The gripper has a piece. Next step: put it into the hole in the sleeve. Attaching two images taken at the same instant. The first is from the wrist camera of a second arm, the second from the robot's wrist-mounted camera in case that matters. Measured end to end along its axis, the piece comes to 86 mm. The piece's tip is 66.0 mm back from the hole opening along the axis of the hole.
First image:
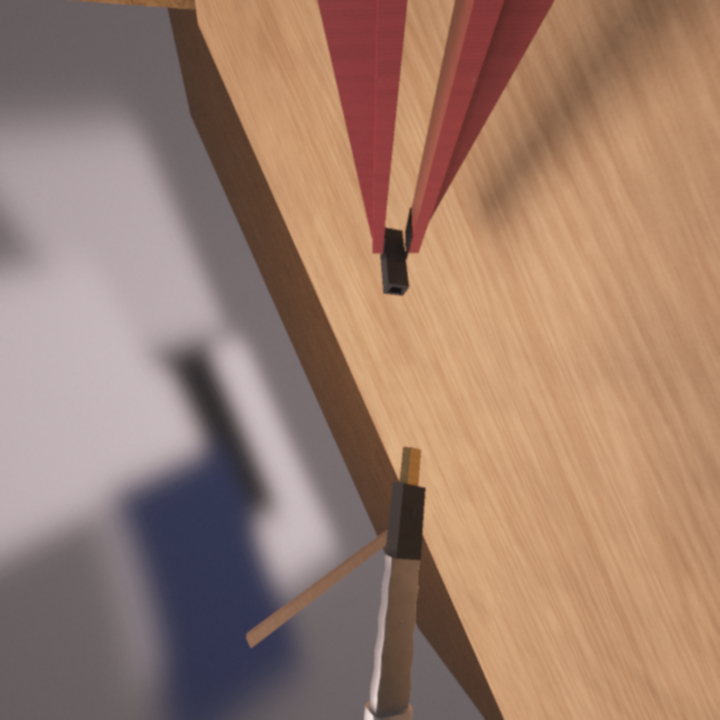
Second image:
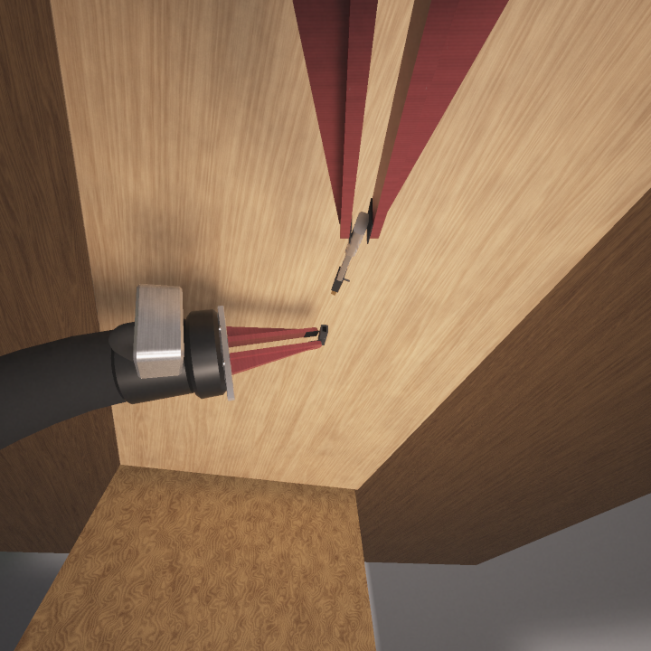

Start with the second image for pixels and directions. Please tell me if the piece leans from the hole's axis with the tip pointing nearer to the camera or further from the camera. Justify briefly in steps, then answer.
Tip at [333, 291]
50 mm back along its center line: [346, 260]
If it were straight, that would be at [345, 246]
The difference has a component of 12.3 px nearer to the camera
At about 1.23 px/mm, that's 12.3 / 1.23 = 10.0 mm
Its back end leans asin(10.0 / 50) = 12° that way, so its tip points further from the camera
Answer: further
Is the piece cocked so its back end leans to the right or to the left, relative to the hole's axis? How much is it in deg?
right, 3°
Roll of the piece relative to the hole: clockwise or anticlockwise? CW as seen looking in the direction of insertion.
clockwise
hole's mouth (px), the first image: [396, 290]
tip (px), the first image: [412, 448]
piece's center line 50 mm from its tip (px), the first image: [396, 628]
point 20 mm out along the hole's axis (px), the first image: [400, 331]
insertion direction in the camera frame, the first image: [-0.04, -0.93, 0.36]
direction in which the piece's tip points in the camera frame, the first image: [0.17, -0.90, 0.40]
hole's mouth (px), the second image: [324, 329]
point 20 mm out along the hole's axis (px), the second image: [326, 319]
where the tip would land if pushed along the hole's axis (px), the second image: [324, 328]
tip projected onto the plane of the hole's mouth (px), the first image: [396, 290]
